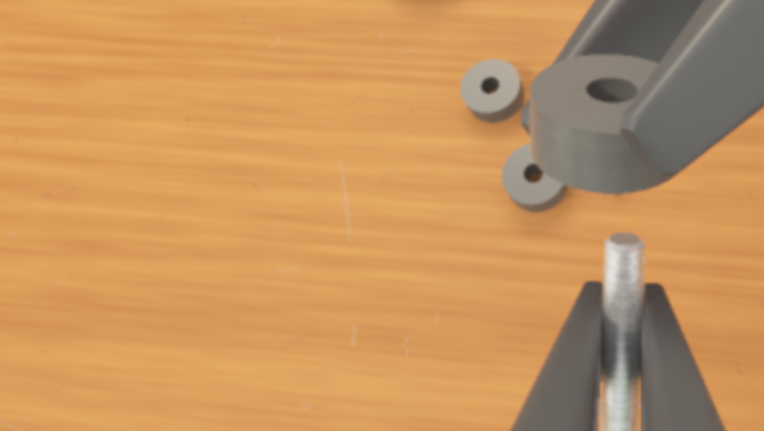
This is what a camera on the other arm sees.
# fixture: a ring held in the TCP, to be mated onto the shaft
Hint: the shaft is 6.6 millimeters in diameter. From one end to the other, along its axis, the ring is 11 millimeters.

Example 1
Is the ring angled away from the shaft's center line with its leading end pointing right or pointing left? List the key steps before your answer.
Leading end at [609, 147]
10 mm back along its center line: [612, 94]
If it were straight, that would be at [610, 87]
The difference has a component of 1.7 px right
At about 6.27 px/mm, that's 1.7 / 6.27 = 0.3 mm
Its tail end leans asin(0.3 / 10) = 2° that way, so its leading end points left
Answer: left
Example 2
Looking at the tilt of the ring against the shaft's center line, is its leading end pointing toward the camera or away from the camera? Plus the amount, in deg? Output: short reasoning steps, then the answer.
If it were straight, the ring would be seen about 72° from end-on
It's seen about 57° from end-on
Its tail end leans 72 - 57 = 15° toward the camera, so its leading end points away from the camera
Answer: 15° away
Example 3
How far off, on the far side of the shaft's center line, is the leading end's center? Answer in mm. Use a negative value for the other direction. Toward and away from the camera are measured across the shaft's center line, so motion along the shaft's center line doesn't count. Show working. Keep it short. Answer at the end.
Leading end at [609, 147], shaft at [624, 238]
Gap along the axis ≈ 14.2 mm
Pushed straight on, it lands at [607, 228]
Its miss has a component of 9.5 px away from the camera
Scale that way ≈ 2.59 px/mm
Offset = 9.5 / 2.59 = 3.7 mm
Answer: 3.7
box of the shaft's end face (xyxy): [609, 232, 639, 245]
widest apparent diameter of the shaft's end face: 31 px
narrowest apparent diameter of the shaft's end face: 13 px
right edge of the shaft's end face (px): [640, 239]
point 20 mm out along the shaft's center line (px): [627, 119]
